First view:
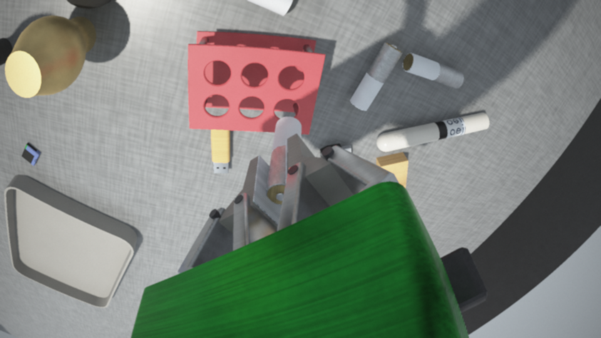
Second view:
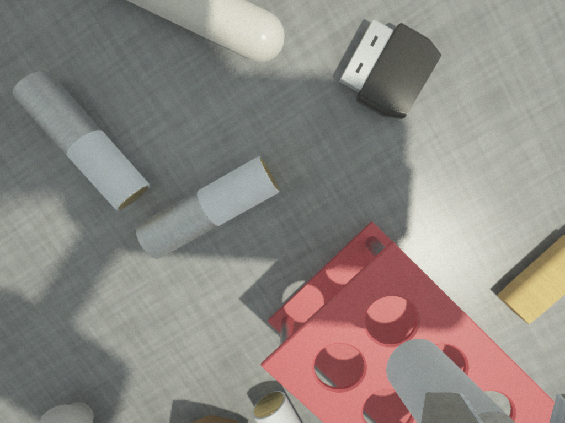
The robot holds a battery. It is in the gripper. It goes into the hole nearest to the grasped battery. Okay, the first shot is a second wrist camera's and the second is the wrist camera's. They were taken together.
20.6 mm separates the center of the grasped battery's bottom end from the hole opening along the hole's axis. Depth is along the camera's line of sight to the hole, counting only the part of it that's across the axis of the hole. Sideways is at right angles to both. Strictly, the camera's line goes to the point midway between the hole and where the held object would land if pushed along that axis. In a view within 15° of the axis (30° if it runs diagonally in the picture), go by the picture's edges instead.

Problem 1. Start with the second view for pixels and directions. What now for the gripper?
Swing the battery's back end 9 degrees to the left and 7 degrees nearer to the camera, pivoting on its leading end. Move the battery 1.2 mm nearer to the camera. Then push it straight in.
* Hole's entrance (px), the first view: (286, 110)
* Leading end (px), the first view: (288, 126)
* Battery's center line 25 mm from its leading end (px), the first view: (285, 156)
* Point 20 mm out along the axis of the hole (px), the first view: (290, 127)
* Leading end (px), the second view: (413, 365)
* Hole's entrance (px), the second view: (391, 321)
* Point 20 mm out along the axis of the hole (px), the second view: (412, 359)
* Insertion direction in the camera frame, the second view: [0.04, -0.17, 0.99]
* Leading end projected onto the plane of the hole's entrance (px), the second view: (392, 325)
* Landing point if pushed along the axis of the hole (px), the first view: (285, 109)
